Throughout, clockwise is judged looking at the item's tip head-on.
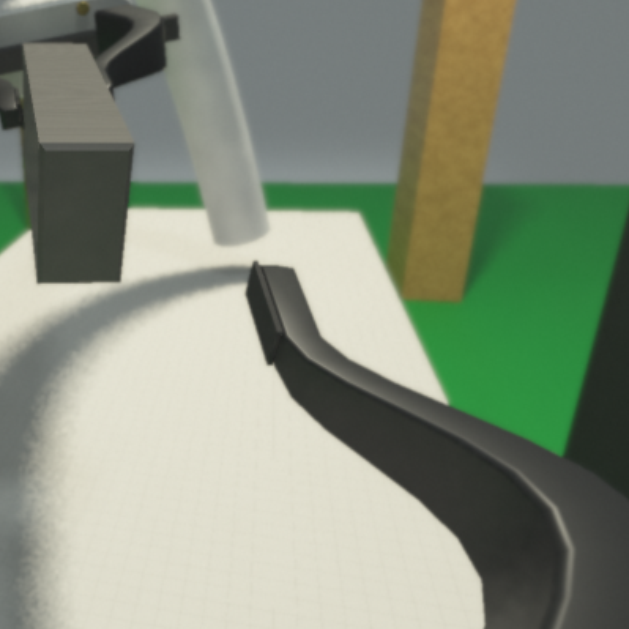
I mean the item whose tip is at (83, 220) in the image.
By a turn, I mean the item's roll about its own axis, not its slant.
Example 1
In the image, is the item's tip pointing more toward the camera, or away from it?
toward

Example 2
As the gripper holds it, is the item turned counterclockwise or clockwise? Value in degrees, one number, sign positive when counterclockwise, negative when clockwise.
-12
